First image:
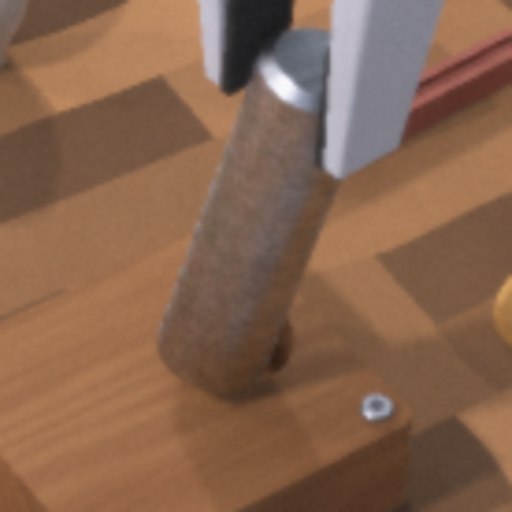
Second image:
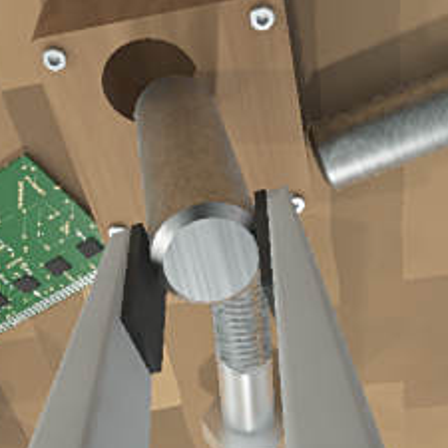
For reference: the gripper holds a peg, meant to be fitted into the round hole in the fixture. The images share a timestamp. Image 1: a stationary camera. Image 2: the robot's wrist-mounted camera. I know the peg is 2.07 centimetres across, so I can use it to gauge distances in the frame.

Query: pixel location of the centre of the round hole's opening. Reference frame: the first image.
(228, 337)
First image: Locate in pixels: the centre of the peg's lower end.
(209, 357)
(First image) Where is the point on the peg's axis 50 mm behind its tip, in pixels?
(282, 167)
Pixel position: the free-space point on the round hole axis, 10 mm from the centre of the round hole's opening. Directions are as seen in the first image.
(230, 300)
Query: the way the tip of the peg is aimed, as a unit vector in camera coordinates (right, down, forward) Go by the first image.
[-0.29, 0.63, 0.72]
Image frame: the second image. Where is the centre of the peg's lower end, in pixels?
(175, 112)
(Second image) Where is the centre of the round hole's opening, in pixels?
(150, 83)
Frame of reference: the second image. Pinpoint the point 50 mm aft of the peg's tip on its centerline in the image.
(196, 198)
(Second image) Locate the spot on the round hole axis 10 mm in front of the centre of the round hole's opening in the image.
(149, 104)
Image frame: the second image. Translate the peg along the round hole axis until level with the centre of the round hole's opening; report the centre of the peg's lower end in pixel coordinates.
(175, 106)
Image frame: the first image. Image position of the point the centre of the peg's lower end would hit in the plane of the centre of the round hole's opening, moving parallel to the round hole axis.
(208, 369)
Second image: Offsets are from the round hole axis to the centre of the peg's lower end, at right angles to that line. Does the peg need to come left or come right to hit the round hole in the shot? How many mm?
Left, 6.5 mm
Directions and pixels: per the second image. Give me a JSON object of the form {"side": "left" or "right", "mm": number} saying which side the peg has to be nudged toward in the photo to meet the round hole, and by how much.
{"side": "left", "mm": 6.5}
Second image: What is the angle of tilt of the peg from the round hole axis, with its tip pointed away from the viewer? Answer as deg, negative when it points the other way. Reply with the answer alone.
13
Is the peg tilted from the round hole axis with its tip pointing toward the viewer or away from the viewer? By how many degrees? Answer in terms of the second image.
away, 13°
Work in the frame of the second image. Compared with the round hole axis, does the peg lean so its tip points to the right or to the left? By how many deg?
left, 5°
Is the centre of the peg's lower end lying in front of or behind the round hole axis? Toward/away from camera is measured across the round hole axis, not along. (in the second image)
behind
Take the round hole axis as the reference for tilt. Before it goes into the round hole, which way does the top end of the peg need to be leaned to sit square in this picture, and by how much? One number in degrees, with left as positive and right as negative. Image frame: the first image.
13°
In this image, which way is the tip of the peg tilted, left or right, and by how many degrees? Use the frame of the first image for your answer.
Left, 13 degrees
